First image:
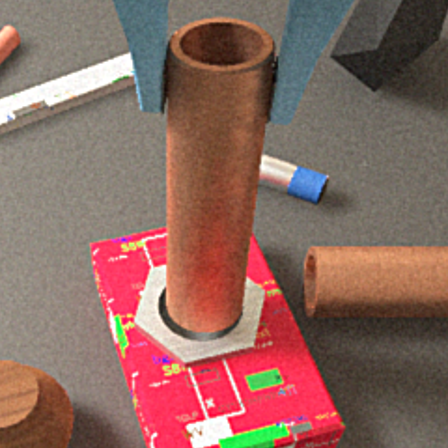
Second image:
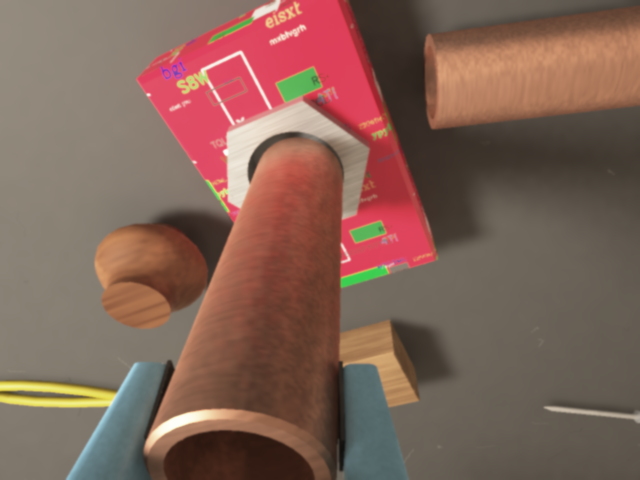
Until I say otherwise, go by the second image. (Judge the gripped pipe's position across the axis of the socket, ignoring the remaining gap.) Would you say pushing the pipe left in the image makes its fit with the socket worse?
No
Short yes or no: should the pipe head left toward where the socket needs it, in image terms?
Yes
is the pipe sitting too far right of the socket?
yes
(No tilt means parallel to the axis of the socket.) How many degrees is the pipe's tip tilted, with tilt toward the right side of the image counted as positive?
2°
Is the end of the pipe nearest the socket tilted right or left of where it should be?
right
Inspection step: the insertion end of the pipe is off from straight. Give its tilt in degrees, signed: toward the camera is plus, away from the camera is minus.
-6°
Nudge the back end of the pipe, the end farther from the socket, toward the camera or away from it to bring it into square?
Away from it
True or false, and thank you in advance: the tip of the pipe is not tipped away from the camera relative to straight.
False
